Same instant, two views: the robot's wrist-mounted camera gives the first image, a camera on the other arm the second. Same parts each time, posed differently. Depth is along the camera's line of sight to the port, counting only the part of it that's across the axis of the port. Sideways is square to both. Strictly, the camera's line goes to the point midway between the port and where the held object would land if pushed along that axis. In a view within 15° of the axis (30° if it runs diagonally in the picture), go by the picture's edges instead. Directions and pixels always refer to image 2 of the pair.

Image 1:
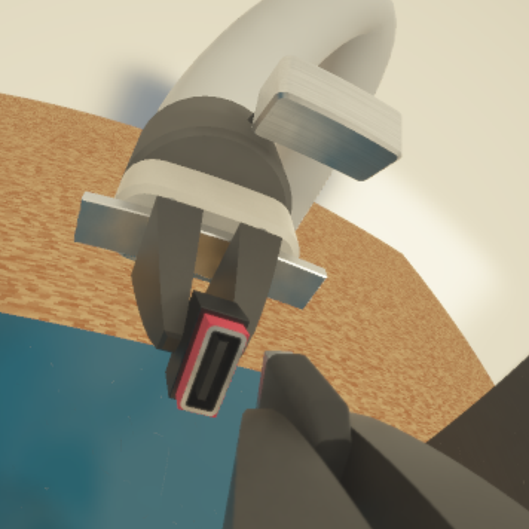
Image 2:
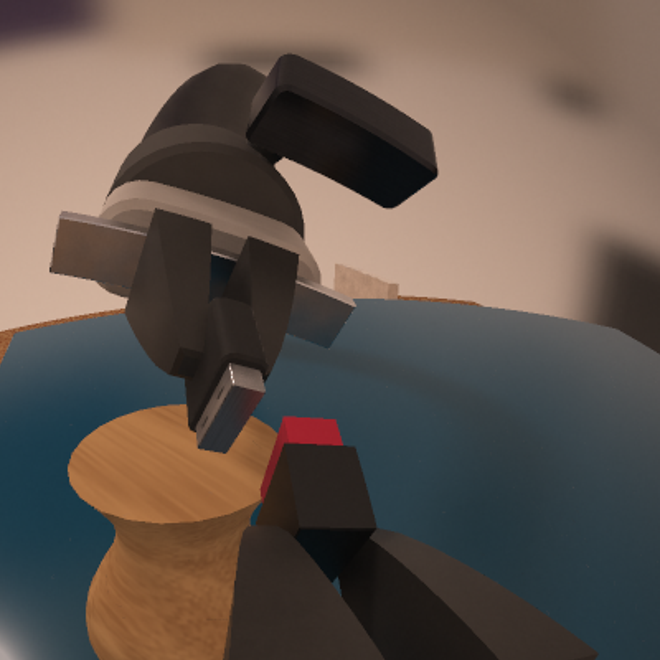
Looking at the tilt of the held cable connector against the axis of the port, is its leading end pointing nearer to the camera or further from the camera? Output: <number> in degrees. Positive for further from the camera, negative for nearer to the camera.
0

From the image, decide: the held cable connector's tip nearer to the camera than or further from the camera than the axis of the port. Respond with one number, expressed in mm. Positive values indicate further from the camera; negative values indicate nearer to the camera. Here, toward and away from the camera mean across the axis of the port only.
-6.1

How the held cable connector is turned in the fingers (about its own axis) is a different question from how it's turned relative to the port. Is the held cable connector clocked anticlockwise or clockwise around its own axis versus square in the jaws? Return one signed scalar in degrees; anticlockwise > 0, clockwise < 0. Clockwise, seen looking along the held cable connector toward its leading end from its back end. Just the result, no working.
0

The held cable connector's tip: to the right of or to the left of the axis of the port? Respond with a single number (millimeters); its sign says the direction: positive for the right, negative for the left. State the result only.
-11.9

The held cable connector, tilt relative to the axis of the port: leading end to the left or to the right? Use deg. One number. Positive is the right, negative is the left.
1

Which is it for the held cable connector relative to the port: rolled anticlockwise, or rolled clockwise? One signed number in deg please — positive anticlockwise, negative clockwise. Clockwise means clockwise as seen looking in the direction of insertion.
15
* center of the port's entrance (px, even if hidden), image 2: [295, 456]
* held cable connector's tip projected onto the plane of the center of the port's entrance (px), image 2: [232, 447]
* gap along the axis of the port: 6.6 mm

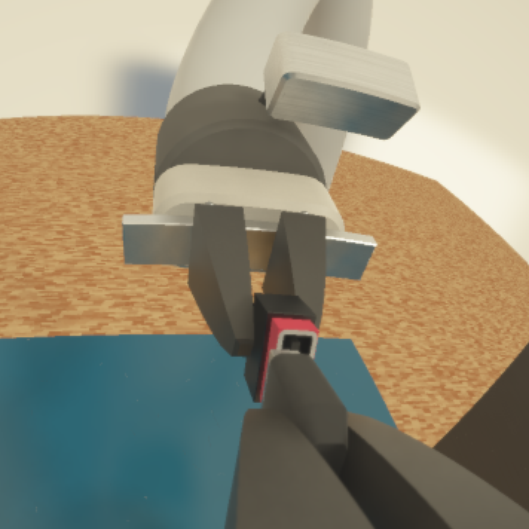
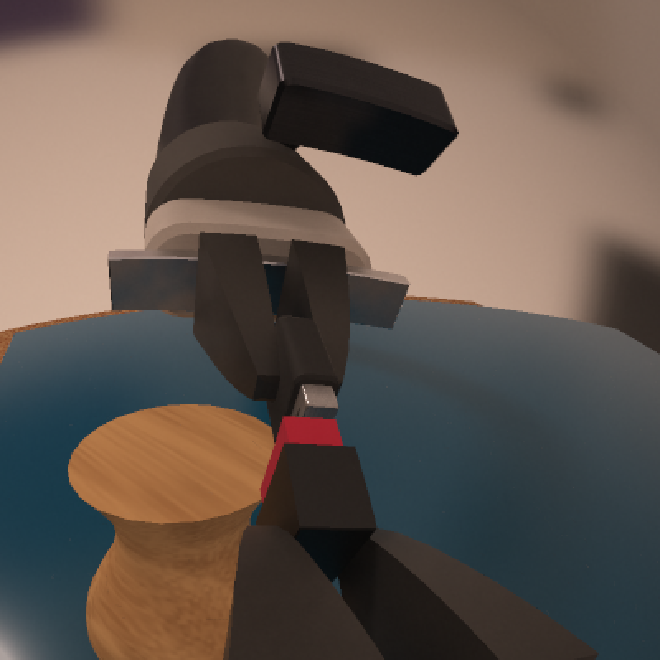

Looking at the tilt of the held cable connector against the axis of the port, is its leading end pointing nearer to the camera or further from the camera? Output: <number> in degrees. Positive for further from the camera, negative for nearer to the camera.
0

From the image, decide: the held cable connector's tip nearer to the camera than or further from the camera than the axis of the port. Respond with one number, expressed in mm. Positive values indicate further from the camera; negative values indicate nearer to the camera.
2.9

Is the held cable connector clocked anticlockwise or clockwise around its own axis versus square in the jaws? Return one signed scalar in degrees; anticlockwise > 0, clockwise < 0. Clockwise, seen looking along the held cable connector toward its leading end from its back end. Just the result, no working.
0

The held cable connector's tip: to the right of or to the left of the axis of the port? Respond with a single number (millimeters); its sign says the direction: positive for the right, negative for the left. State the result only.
4.1

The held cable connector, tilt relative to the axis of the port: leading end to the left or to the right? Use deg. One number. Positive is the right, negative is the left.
0

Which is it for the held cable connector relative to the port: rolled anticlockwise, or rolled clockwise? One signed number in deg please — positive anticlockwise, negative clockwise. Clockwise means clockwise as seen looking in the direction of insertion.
0
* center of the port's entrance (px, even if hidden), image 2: [295, 456]
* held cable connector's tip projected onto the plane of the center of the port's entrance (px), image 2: [316, 460]
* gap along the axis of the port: 6.0 mm
